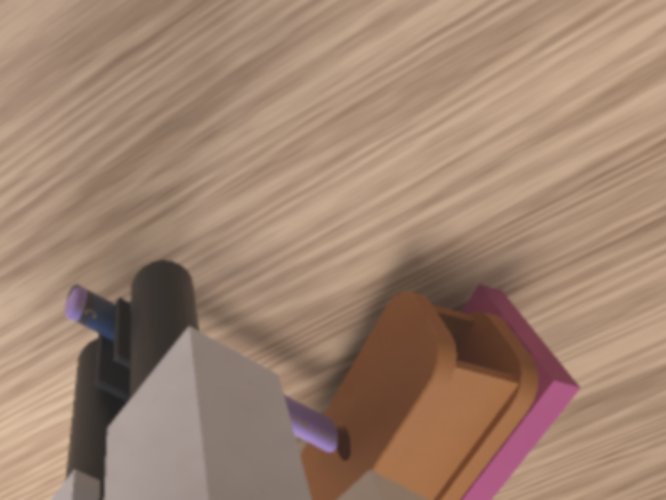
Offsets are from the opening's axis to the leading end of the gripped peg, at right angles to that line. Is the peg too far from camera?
Yes
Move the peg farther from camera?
No
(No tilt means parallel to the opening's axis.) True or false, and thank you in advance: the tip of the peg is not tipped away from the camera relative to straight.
False
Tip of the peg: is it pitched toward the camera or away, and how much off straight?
Away, 8.5°
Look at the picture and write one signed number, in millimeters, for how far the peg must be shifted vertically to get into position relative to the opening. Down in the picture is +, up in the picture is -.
+1 mm
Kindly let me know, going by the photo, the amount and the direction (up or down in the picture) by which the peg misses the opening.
Up, 1 mm
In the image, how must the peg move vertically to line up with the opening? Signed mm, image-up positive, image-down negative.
-1 mm
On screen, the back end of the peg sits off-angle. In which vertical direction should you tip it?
Down
